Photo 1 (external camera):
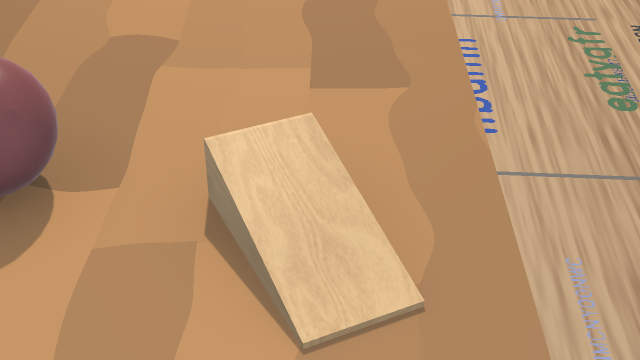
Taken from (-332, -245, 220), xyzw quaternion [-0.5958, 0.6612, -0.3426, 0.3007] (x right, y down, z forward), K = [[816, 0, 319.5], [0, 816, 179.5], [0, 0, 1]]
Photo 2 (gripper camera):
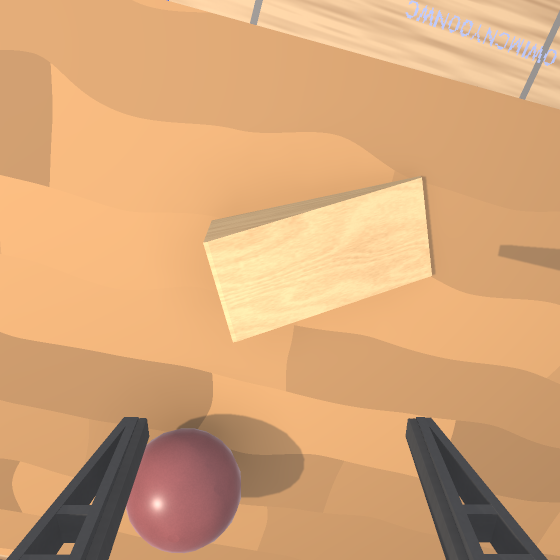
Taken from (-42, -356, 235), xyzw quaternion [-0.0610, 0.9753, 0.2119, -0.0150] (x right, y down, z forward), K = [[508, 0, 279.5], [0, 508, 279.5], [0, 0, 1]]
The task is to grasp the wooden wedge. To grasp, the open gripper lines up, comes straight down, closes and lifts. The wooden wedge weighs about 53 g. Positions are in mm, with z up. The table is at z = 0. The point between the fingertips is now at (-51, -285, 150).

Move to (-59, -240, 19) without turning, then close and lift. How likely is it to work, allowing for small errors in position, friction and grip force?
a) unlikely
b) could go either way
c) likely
a

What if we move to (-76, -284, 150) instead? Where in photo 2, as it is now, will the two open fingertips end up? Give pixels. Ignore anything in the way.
(266, 441) and (519, 441)

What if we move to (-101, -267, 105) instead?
(342, 387) and (515, 387)
